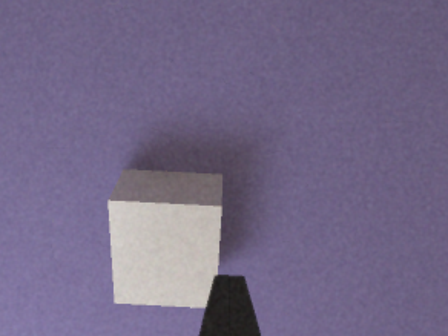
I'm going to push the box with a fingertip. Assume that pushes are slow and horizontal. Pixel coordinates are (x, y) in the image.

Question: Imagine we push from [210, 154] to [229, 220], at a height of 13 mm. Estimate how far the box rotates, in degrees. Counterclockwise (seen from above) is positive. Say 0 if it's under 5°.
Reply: -29
